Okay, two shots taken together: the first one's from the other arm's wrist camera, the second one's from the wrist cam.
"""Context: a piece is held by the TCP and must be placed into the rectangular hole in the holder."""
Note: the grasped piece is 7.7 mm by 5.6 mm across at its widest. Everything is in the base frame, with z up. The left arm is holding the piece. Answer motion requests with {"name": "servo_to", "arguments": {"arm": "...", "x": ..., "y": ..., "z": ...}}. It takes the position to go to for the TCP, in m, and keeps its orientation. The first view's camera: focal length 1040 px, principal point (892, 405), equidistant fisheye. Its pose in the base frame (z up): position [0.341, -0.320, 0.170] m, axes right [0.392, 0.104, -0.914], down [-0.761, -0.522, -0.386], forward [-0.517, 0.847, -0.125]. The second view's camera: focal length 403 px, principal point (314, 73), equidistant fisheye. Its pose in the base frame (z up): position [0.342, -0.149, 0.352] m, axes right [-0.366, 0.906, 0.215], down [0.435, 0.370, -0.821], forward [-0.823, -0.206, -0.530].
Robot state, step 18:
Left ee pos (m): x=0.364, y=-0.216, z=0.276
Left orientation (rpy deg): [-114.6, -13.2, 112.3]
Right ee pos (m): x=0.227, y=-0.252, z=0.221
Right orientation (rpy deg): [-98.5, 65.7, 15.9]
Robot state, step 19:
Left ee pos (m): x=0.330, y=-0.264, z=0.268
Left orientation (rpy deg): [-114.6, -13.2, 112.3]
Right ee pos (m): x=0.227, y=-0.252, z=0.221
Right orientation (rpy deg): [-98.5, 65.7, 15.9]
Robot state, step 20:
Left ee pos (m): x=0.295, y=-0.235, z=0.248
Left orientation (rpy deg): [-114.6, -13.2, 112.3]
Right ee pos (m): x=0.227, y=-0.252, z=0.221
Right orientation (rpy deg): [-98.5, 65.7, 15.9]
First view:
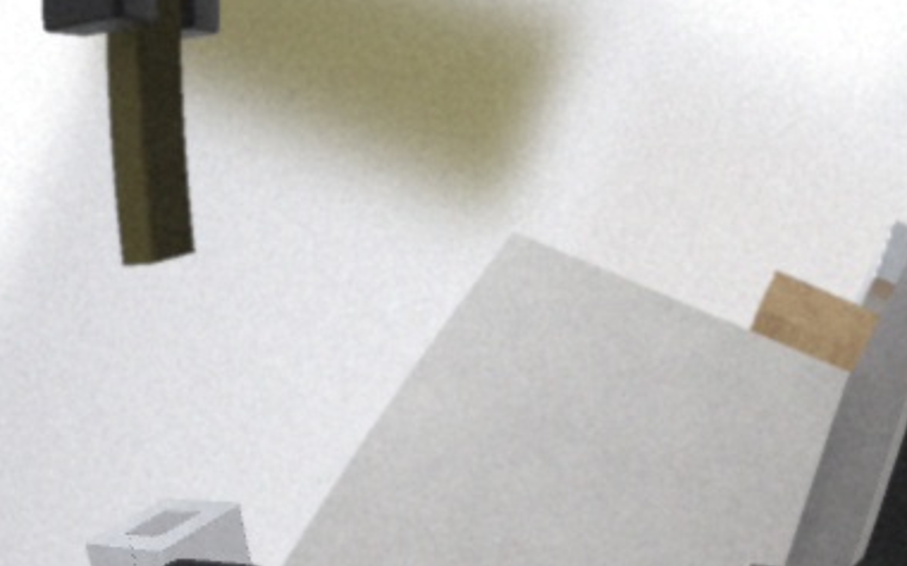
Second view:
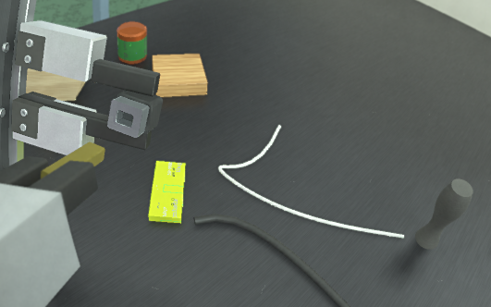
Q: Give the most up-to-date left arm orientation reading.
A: [-114.6, -13.2, 112.3]
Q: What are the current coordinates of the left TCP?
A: x=0.295, y=-0.235, z=0.248
